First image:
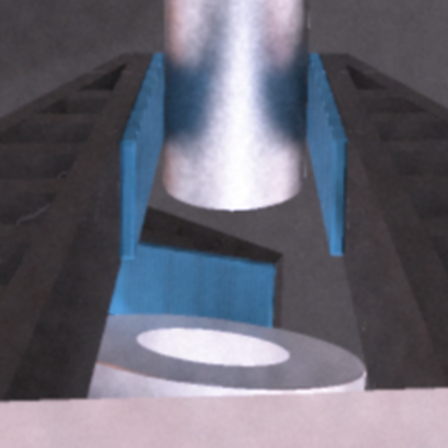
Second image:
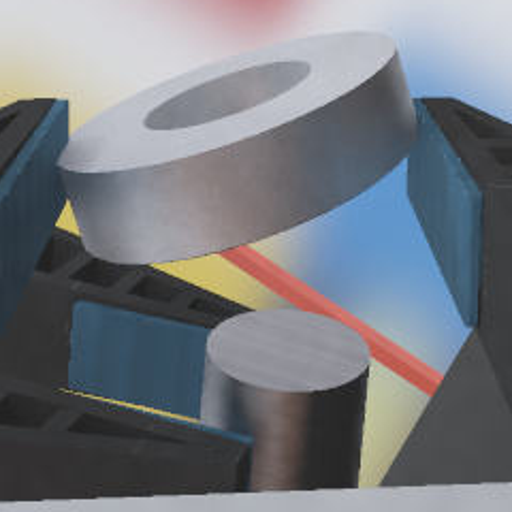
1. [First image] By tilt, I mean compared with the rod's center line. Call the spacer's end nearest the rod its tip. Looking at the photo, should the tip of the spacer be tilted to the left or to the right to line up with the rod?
To the left.
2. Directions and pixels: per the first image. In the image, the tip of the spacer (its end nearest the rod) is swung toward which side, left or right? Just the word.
right
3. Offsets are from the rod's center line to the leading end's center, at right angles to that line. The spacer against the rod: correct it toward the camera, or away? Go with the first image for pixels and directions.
away
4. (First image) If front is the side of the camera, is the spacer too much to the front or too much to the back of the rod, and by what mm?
Too much to the front, 6.4 mm.
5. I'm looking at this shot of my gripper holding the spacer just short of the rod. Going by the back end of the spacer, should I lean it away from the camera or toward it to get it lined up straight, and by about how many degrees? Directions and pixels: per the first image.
Away from the camera, 21°
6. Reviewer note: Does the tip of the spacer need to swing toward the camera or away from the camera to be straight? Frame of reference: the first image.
The tip needs to swing 21° toward the camera.
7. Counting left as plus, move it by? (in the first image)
-2.9 mm
